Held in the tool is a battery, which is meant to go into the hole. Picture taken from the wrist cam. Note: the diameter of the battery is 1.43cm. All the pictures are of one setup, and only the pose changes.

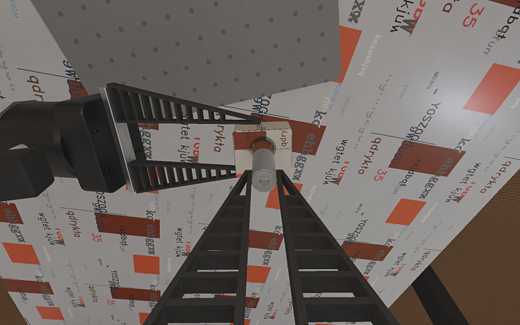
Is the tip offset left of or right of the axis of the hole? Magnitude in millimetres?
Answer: 0.0 mm
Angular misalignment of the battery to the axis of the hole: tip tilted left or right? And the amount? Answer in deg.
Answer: 0°
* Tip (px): x=262, y=148
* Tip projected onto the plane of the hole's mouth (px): x=262, y=148
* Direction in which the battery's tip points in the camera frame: [0.00, -0.40, 0.91]

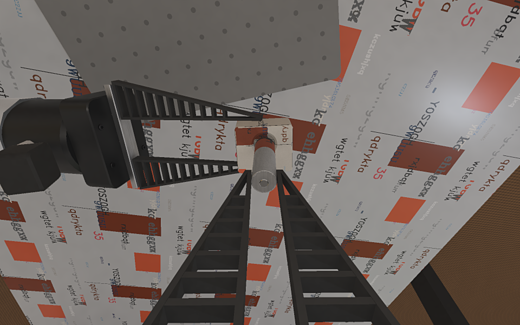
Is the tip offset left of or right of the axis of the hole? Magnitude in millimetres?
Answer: 0.3 mm right
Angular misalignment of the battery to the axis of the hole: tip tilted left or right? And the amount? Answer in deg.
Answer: 2° right
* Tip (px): x=264, y=146
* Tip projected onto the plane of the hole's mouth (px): x=264, y=143
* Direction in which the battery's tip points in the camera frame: [0.03, -0.45, 0.89]

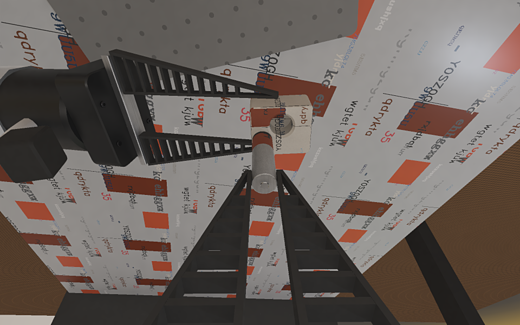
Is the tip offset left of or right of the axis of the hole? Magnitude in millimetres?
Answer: 14.2 mm left
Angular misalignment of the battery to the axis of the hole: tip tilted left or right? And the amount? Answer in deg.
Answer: 1° left
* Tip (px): x=262, y=139
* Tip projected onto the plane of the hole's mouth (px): x=262, y=139
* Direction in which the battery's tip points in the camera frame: [-0.02, -0.56, 0.83]

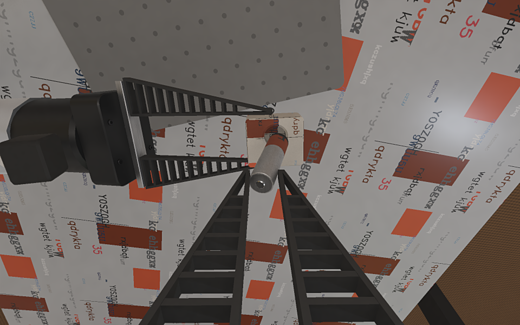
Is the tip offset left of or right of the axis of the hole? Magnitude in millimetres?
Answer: 1.9 mm right
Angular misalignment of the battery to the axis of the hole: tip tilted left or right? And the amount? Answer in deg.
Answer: 15° right
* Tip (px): x=278, y=141
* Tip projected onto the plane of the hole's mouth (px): x=277, y=139
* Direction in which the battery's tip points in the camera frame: [0.26, -0.53, 0.81]

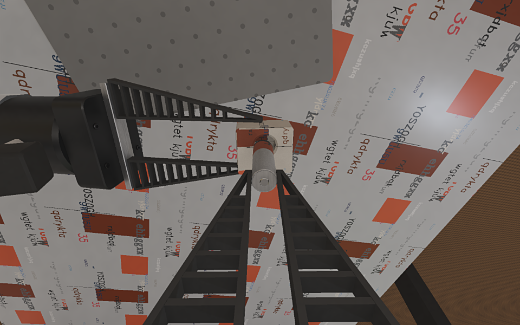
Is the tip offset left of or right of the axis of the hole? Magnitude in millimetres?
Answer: 1.9 mm left
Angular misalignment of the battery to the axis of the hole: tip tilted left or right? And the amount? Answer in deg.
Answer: 3° right
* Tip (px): x=262, y=148
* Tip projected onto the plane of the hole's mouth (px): x=262, y=146
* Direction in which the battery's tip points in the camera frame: [0.00, -0.40, 0.91]

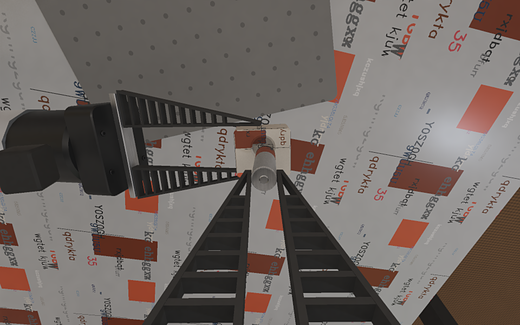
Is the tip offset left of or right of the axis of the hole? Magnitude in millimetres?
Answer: 1.8 mm right
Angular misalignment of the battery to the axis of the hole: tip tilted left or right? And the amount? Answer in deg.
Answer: 2° right
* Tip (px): x=265, y=154
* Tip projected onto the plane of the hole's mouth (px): x=265, y=152
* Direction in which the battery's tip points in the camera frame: [0.04, -0.29, 0.96]
